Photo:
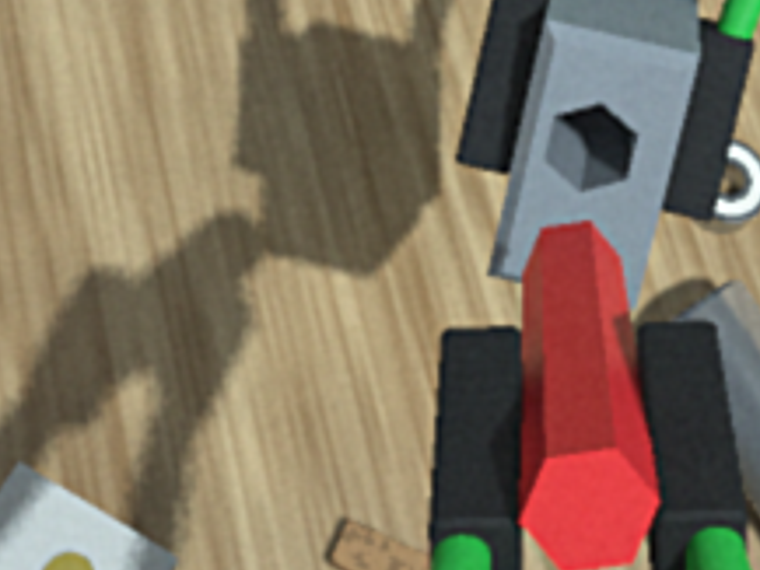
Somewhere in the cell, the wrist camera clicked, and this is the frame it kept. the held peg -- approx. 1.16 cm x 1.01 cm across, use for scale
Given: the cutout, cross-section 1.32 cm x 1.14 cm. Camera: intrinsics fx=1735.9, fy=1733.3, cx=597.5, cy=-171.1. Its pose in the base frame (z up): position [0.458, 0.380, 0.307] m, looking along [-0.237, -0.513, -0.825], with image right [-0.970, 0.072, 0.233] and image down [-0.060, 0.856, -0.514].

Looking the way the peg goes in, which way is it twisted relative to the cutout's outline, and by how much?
Clockwise, 9°

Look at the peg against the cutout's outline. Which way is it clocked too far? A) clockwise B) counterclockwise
A

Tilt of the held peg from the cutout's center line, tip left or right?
Left

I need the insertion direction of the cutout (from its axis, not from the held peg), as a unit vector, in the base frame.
[-0.27, -0.68, -0.68]

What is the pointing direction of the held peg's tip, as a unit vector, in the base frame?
[-0.19, -0.59, -0.78]

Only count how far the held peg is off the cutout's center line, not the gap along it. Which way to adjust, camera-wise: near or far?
Near.

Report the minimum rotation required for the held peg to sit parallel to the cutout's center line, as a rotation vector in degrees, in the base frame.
[-8, 5, -2]

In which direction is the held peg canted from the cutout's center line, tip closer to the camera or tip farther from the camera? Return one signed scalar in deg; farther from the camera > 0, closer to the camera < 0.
8

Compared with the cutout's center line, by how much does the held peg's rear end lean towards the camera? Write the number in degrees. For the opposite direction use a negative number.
8
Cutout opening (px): (590, 147)
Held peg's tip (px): (571, 265)
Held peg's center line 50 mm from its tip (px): (585, 460)
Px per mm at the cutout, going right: 7.6
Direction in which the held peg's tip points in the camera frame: [-0.04, -0.09, 1.00]
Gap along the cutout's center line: 29.5 mm
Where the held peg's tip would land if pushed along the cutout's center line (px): (586, 162)
